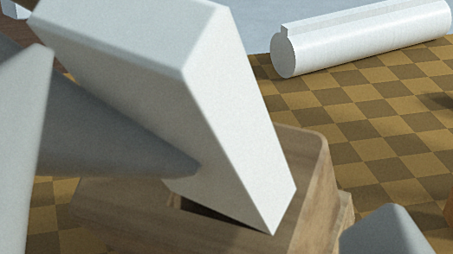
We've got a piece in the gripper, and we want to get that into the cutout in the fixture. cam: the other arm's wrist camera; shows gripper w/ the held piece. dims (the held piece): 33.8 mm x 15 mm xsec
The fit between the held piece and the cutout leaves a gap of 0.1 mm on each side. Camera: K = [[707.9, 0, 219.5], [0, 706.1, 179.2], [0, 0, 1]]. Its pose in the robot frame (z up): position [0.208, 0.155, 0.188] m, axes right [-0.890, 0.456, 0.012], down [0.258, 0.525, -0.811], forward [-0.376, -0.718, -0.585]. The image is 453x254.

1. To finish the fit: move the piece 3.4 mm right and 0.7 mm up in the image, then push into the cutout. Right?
No. That move goes the wrong way. Turn the piece 7.9° counterclockwise, as seen from its rear end. Shift the piece 3.4 mm left and 0.7 mm up in the image. Then push it straight in.
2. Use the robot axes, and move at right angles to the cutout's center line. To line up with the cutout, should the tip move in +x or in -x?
+x
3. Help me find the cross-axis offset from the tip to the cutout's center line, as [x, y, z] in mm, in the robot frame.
[2.5, -2.4, -0.3]
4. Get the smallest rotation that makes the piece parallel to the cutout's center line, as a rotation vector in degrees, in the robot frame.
[0, 0, 0]
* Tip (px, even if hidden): (233,191)
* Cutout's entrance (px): (226,196)
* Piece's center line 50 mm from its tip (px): (187,117)
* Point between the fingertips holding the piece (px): (208,139)
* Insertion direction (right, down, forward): [0.22, 0.35, 0.91]
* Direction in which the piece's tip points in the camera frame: [0.22, 0.35, 0.91]
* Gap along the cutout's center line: 6.1 mm
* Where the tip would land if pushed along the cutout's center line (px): (237,198)
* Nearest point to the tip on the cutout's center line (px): (221,189)
